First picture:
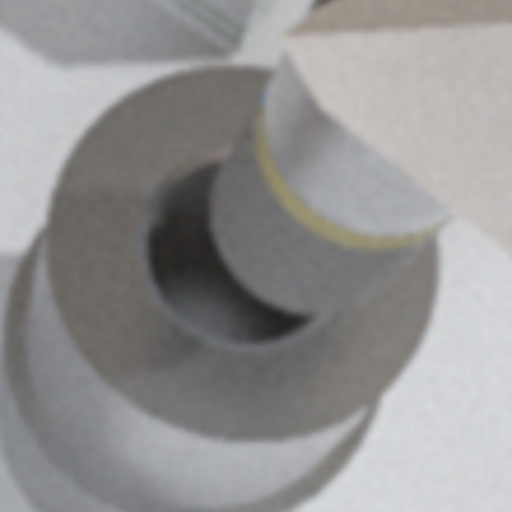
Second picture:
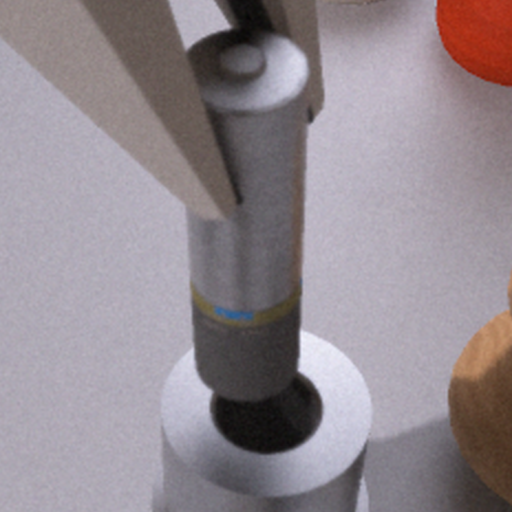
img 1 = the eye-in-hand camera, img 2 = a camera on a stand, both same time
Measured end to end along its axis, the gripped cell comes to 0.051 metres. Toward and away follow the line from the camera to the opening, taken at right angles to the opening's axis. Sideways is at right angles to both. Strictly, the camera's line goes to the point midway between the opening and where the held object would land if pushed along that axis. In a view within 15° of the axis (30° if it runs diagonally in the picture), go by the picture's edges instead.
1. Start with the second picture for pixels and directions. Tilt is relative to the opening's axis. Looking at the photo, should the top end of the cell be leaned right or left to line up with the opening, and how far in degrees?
Right, 2°

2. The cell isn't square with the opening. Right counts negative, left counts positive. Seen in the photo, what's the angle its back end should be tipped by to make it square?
-2°

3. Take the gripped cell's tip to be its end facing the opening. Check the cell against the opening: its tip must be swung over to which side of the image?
Left

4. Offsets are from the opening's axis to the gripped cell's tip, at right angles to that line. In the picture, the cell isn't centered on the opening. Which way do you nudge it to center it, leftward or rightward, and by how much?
Rightward, 3.1 mm
